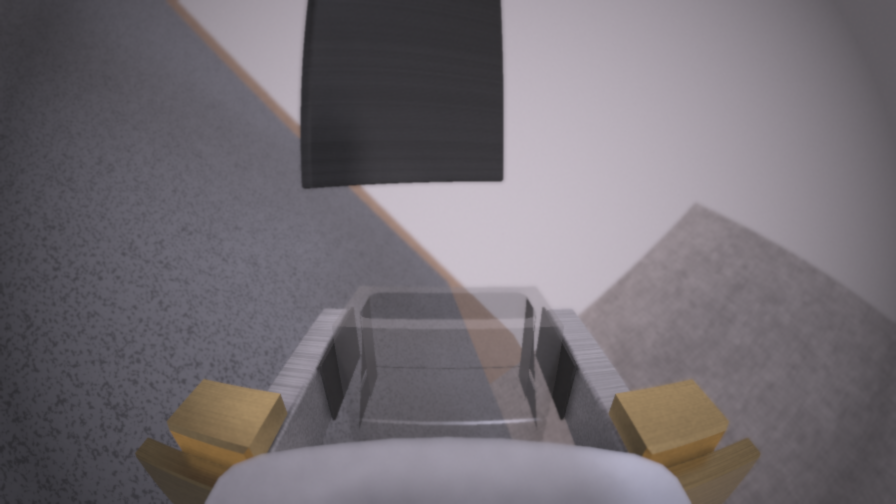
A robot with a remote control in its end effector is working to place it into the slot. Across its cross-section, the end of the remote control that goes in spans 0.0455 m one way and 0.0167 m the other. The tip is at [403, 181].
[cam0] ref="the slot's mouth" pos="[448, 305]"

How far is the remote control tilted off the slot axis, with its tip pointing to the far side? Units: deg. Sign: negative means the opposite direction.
0
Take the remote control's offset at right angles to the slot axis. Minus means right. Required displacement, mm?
-11 mm
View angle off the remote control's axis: 88°
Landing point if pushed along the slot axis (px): [407, 321]
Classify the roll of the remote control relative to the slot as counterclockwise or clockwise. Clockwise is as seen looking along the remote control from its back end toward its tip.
Counterclockwise
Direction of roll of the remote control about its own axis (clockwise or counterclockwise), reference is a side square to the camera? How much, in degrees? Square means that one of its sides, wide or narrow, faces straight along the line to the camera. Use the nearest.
Counterclockwise, 16°
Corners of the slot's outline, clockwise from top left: [371, 292], [524, 292], [539, 317], [356, 317]
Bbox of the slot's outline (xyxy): [356, 292, 539, 317]
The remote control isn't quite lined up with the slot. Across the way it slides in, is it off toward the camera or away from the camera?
toward
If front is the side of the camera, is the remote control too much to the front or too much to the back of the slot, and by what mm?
Too much to the front, 10 mm.
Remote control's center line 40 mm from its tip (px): [404, 18]
